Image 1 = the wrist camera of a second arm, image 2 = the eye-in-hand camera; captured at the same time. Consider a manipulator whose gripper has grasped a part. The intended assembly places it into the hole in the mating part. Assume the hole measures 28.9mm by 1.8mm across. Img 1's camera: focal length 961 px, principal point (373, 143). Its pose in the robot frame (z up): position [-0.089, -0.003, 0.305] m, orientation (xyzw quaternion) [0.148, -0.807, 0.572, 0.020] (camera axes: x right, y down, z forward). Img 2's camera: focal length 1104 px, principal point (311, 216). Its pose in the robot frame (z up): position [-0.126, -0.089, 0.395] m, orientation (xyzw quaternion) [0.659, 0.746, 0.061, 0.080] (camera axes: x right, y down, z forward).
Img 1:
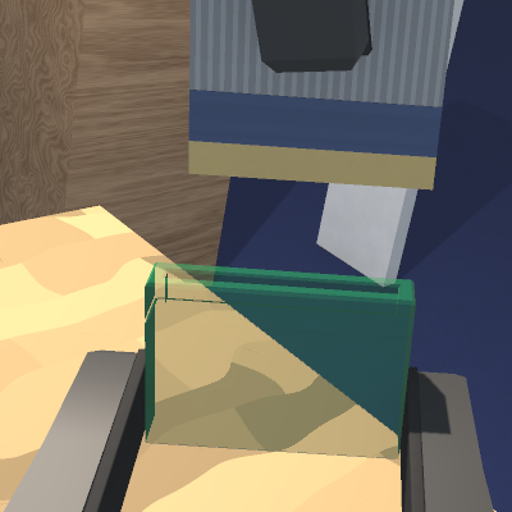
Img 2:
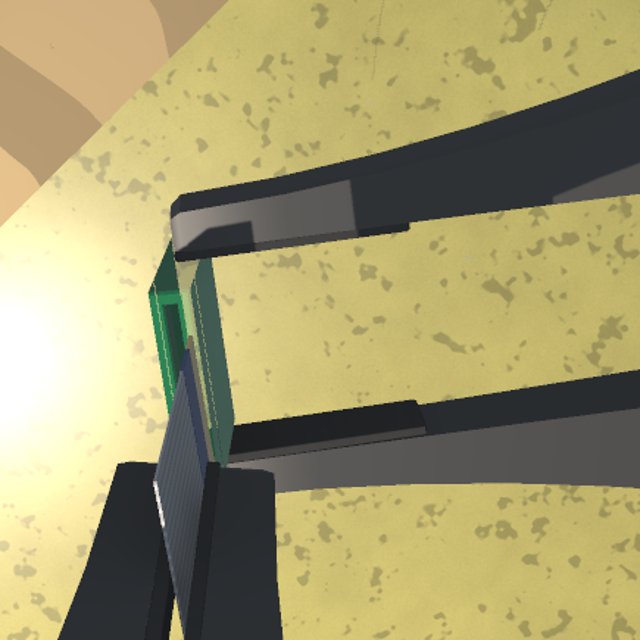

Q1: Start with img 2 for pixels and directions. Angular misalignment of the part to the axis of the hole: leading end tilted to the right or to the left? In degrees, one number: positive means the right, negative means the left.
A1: -1

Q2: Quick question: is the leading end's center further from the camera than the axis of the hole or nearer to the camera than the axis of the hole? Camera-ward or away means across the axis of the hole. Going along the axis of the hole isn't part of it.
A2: Nearer

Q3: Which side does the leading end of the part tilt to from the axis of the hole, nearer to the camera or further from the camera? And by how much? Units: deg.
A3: 0°

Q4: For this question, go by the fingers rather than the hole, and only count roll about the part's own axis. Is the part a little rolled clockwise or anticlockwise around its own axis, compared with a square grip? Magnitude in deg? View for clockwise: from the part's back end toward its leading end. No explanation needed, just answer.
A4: Anticlockwise, 12°

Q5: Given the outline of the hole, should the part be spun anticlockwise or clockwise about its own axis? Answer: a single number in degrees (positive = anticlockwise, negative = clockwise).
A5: -1
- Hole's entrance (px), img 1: (283, 281)
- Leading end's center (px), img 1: (311, 180)
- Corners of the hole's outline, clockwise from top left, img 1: (167, 269), (398, 285), (398, 292), (164, 276)
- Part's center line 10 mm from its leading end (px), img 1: (316, 97)
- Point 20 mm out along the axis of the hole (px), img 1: (291, 130)
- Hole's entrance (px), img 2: (185, 398)
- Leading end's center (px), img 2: (207, 433)
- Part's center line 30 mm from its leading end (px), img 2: (182, 579)
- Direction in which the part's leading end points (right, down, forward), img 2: [0.00, -0.31, 0.95]
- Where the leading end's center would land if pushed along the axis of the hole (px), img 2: (219, 376)
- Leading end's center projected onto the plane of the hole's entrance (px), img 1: (303, 304)
